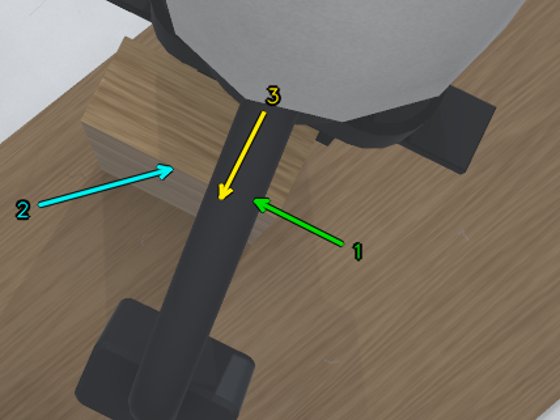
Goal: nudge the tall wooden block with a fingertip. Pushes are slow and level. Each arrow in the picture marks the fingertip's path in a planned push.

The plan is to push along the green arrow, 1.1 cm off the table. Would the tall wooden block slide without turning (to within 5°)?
Yes

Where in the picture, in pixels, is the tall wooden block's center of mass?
(195, 153)

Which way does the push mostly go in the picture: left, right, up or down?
left

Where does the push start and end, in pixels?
From (341, 243) to (256, 200)
